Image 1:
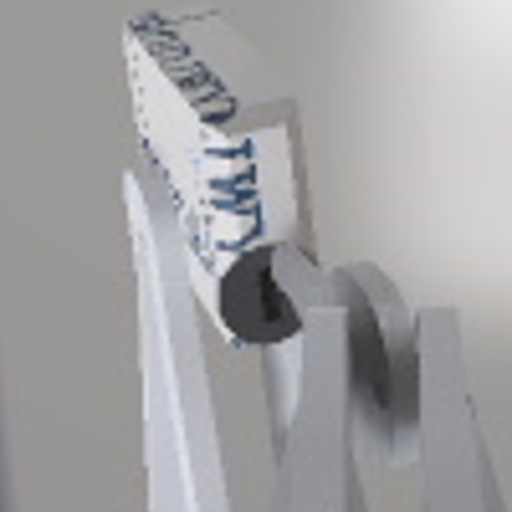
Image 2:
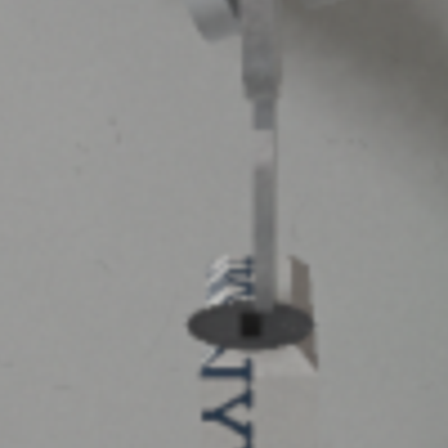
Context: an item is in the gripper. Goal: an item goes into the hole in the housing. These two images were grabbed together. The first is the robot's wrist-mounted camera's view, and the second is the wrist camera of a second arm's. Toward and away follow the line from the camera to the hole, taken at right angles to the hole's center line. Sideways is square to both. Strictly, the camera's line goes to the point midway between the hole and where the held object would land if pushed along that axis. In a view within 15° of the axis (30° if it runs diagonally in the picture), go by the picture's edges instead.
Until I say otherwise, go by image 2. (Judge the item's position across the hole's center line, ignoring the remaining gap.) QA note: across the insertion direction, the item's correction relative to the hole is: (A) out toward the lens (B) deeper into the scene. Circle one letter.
A
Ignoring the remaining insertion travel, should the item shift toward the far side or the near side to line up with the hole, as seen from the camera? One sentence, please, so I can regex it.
It should shift toward the near side.
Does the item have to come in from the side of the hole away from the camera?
Yes
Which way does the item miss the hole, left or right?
right
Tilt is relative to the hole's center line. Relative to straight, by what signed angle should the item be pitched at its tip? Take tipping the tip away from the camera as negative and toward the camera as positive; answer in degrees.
-6°
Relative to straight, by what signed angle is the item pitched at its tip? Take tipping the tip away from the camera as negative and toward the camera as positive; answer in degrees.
+6°
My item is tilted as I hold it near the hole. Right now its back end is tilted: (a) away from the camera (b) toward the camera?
a
